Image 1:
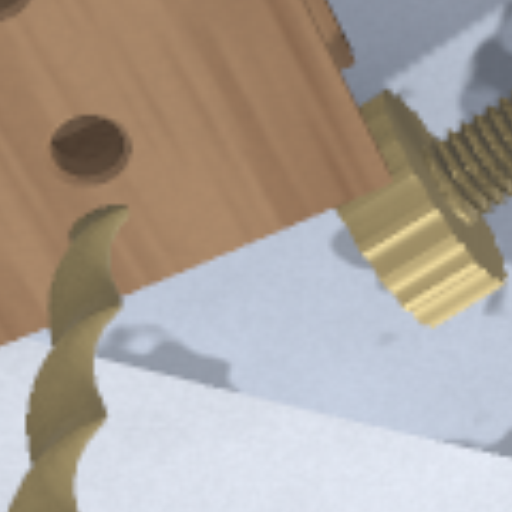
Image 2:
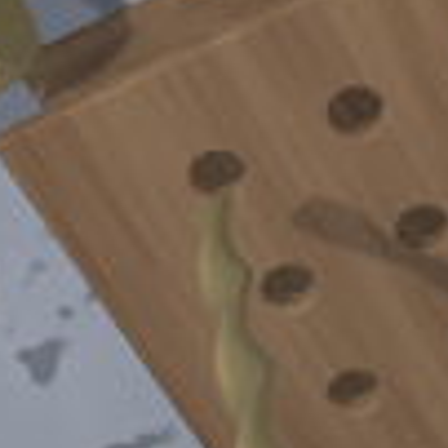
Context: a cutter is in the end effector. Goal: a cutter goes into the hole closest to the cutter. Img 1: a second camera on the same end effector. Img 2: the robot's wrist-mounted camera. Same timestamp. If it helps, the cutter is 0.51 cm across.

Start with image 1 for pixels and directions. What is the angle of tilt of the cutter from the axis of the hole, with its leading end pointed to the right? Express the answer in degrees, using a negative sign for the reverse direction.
8.4

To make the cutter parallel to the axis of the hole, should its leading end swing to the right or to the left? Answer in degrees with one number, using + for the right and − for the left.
-8.4

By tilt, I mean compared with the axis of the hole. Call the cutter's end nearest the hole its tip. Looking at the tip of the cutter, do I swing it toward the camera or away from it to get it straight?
Toward

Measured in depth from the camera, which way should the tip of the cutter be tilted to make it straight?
Toward the camera

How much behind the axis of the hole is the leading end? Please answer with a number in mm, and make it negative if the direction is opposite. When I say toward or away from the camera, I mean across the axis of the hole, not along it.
1.1

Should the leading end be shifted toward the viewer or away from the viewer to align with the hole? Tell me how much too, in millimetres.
1.1 mm toward
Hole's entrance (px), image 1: (87, 150)
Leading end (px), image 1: (99, 223)
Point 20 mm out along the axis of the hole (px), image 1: (106, 318)
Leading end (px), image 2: (212, 208)
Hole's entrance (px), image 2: (219, 177)
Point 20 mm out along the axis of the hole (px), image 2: (211, 290)
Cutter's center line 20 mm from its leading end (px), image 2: (239, 344)
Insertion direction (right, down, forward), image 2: [-0.05, -0.43, 0.90]
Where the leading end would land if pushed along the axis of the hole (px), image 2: (215, 168)
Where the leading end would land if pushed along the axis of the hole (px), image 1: (91, 162)

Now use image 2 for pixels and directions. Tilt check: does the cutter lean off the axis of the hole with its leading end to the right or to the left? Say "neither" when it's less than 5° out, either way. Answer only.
Left

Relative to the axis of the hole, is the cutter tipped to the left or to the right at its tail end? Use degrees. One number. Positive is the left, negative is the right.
-9.4
